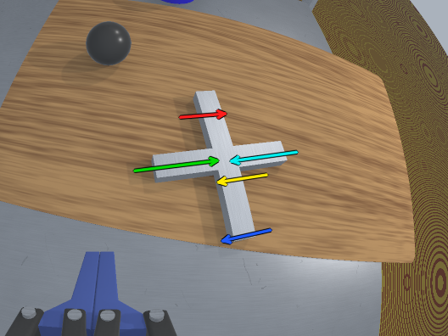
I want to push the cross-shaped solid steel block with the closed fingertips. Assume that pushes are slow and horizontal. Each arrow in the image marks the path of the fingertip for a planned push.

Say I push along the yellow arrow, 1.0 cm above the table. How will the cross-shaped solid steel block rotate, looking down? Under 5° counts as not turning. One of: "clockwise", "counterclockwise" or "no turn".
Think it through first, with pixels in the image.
The push goes from (266, 174) to (218, 182).
In the image, it goes mostly left.
The center of mass is at (223, 160).
The push's line passes below the center of mass.
Pushing left, below the center of mass, turns it clockwise.
Answer: clockwise
